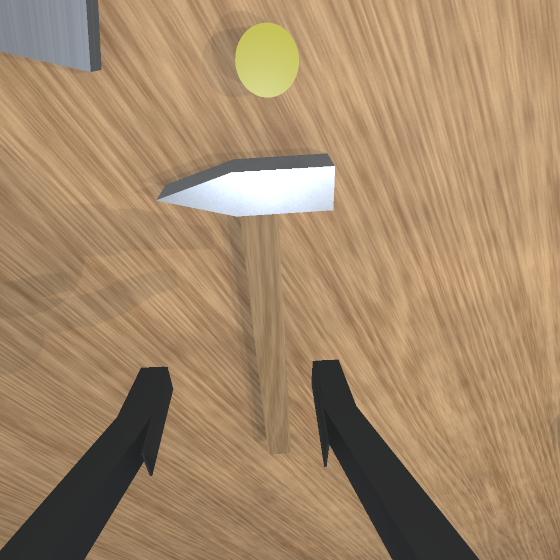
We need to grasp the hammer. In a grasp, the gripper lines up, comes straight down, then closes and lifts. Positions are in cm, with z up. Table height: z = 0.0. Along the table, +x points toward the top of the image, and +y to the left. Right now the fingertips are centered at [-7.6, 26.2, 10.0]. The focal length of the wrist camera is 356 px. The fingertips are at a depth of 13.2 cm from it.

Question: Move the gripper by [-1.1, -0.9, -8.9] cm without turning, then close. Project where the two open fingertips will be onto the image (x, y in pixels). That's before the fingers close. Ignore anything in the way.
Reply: [220, 271] and [308, 268]

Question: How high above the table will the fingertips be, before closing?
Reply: 1.1 cm

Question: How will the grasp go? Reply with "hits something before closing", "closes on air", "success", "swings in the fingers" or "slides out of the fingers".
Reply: success

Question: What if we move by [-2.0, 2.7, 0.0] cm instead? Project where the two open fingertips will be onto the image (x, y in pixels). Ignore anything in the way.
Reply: [110, 414] and [242, 408]

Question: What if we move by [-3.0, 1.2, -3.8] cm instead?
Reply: [172, 359] and [276, 355]

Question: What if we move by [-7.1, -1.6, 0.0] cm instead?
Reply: [228, 475] and [336, 470]

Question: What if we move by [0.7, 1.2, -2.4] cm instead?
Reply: [151, 321] and [277, 317]

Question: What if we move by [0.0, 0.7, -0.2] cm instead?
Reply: [152, 373] and [293, 367]

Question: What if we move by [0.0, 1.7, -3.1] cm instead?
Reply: [145, 324] and [264, 319]

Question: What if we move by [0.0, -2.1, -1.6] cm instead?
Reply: [231, 344] and [357, 339]

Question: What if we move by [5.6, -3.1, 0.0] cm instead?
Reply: [249, 239] and [430, 234]
